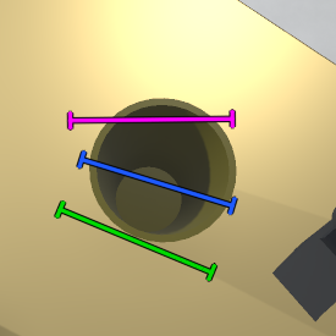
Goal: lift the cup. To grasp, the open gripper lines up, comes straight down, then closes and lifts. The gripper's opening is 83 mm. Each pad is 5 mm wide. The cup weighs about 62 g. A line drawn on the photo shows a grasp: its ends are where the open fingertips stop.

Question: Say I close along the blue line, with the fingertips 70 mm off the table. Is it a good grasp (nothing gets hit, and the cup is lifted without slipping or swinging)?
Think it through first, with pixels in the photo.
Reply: Open fingertips: (81, 159) and (232, 205)
Way in: clear.
The fingers overlap it by 30 mm from their tips.
Width at the pads: 69 mm
Once gripped, the pads press on it head-on.
Weight: about 62 g
Center of mass: (154, 187), 2 mm horizontally from the middle of where it's gripped
The pads can hold that.
Answer: Yes.
